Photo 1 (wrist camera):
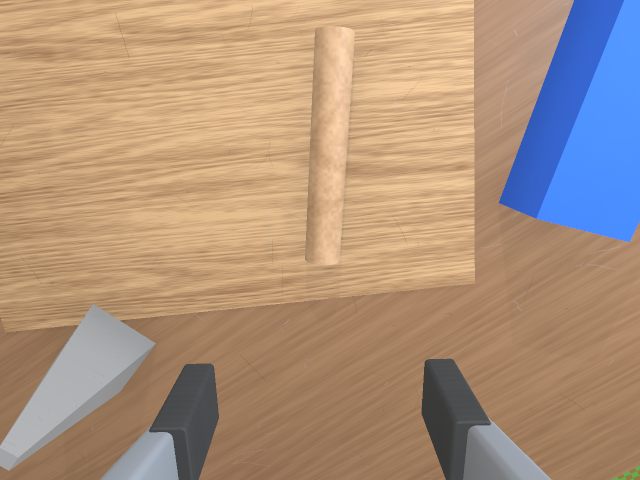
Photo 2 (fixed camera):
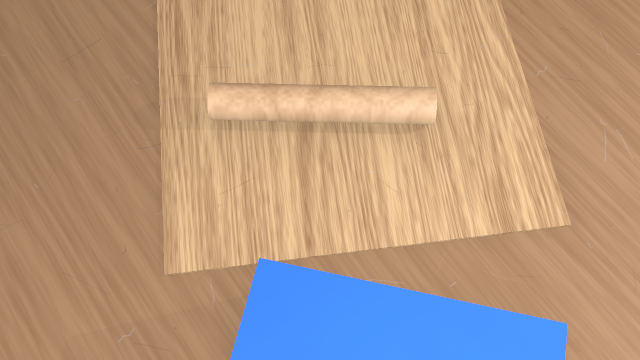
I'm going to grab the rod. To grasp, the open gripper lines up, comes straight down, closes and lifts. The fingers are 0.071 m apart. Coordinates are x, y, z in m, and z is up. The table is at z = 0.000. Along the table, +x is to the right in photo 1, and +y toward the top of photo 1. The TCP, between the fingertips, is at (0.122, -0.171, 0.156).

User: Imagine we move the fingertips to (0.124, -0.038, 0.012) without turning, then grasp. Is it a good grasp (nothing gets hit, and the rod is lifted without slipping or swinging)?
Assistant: Yes.
